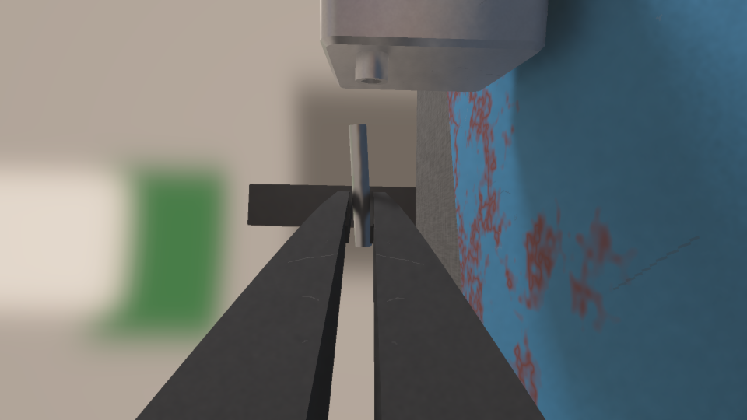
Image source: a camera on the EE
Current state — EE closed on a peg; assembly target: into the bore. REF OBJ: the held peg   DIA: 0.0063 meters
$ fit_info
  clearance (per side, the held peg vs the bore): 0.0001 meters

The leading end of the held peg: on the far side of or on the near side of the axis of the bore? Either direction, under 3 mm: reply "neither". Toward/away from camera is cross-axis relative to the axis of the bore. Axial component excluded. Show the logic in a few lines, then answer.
Tip at (357, 125), bore at (371, 81)
Gap along the axis ≈ 13.2 mm
Pushed straight in, it lands at (358, 86)
Its miss has a component of 5.6 px to the far side
Scale that way ≈ 0.62 px/mm
Offset = 5.6 / 0.62 = 9.0 mm
=> Far side
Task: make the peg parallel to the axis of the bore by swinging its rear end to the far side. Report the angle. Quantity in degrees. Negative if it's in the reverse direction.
-2
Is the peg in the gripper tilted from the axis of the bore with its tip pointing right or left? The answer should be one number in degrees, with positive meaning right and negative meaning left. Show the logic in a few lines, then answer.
Tip at (357, 125)
30 mm back along its center line: (361, 208)
If it were straight, that would be at (356, 208)
The difference has a component of 5.4 px right
At about 2.73 px/mm, that's 5.4 / 2.73 = 2.0 mm
Its rear end leans asin(2.0 / 30) = 4° that way, so its tip points left
=> -4
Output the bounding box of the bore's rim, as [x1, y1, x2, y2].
[361, 79, 381, 83]
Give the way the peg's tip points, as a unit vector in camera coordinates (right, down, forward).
[-0.04, -0.99, -0.15]
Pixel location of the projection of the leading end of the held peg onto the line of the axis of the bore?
(370, 122)
